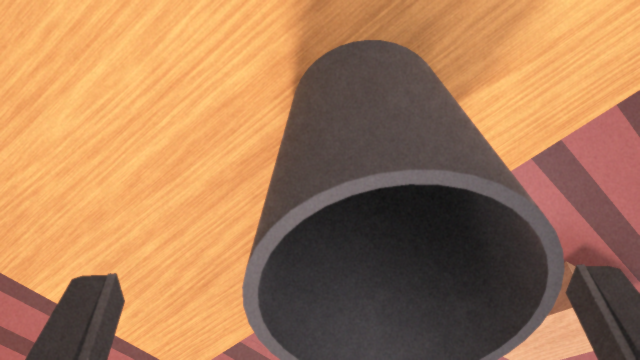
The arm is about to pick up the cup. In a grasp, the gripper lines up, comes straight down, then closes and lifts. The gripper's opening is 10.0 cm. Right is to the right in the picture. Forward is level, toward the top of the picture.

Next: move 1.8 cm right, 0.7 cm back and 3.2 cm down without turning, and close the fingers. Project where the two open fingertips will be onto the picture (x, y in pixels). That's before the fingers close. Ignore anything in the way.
(221, 213) and (585, 208)

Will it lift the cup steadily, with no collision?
Yes.
